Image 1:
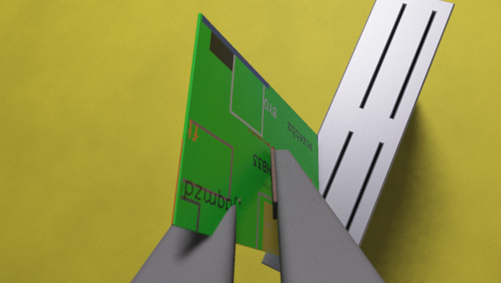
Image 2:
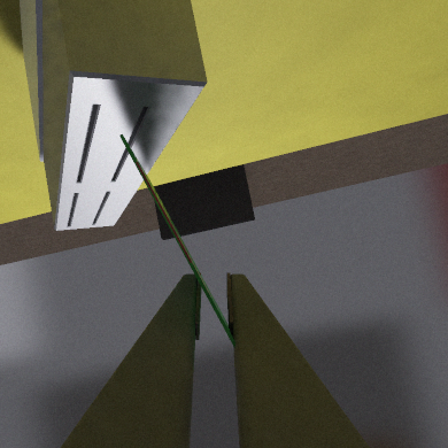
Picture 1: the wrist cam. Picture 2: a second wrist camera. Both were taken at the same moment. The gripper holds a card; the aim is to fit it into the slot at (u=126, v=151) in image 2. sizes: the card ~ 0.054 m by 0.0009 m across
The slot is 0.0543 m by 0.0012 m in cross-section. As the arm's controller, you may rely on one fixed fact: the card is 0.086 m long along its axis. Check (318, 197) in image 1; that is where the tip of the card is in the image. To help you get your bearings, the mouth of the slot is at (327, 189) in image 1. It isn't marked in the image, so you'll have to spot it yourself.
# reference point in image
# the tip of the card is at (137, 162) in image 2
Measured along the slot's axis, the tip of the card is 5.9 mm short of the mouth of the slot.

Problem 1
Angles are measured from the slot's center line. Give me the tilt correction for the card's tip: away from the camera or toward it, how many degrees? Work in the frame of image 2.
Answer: Away from the camera, 4°
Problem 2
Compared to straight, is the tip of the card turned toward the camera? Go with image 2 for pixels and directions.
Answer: Yes
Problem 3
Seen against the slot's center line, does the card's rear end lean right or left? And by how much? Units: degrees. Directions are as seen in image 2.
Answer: Right, 18 degrees
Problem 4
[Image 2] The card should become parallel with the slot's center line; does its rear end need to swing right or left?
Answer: Left
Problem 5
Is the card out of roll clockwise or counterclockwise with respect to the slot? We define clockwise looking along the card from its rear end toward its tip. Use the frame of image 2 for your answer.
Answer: Counterclockwise
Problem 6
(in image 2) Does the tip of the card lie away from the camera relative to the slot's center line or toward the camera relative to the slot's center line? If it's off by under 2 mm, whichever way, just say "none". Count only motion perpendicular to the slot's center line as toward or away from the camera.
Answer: Toward
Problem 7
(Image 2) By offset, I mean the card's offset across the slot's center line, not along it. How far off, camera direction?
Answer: 4.4 mm too close to the camera.
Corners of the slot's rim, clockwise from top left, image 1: (348, 134), (351, 135), (304, 248), (301, 247)
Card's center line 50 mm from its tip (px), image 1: (260, 157)
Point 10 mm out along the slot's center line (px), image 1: (326, 185)
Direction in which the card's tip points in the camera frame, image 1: [0.49, 0.36, 0.80]
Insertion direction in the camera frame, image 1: [0.21, 0.27, 0.94]
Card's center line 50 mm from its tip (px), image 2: (210, 296)
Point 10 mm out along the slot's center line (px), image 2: (131, 180)
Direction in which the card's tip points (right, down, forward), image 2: [-0.48, -0.88, -0.03]
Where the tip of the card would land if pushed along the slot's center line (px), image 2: (134, 145)
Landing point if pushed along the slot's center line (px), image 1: (318, 199)
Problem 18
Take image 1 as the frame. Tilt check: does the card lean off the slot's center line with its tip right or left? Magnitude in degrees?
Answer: Right, 17 degrees
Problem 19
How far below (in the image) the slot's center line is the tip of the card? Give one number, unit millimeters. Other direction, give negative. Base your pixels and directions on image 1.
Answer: 3.9
